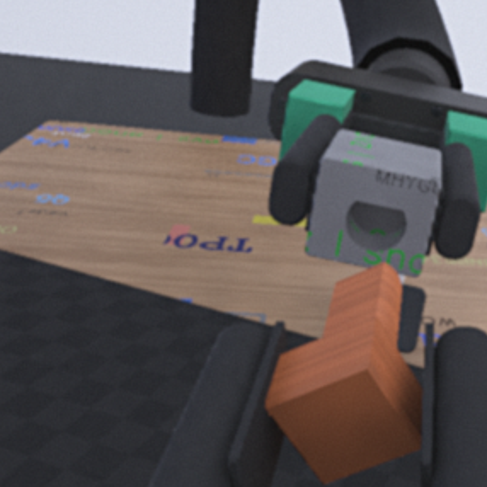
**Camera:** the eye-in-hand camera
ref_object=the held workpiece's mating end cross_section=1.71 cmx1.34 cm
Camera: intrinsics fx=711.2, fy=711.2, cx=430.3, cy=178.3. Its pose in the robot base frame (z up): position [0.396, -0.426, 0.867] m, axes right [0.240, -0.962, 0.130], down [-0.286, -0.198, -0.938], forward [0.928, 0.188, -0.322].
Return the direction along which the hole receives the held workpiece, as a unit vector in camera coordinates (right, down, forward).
[0.02, -0.29, 0.96]

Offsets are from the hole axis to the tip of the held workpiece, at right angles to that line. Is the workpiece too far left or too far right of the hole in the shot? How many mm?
Right, 2.2 mm

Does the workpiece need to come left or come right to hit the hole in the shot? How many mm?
Left, 2.2 mm

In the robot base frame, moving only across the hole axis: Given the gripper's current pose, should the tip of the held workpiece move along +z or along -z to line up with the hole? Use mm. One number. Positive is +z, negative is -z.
0.3

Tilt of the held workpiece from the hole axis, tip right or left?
Left

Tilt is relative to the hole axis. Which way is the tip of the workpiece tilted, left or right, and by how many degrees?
Left, 2 degrees

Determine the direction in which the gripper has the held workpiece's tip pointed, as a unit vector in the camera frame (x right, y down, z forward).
[0.01, -0.42, 0.91]

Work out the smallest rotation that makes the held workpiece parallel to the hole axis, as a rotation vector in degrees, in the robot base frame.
[-2, 7, -1]

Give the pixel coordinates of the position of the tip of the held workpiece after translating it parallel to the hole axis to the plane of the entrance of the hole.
(382, 225)

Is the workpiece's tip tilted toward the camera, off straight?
Yes.

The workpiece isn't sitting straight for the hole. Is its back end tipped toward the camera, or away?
Away

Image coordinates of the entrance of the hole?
(375, 223)

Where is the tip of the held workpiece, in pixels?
(368, 285)

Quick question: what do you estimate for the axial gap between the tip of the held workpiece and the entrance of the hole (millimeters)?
44.1

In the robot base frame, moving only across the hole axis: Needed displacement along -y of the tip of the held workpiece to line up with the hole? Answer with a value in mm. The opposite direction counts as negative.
-2.1

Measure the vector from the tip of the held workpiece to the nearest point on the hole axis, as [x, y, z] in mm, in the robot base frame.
[-0.5, 2.1, 0.3]

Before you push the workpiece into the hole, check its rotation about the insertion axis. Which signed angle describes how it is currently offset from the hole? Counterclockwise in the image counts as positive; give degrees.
+39°
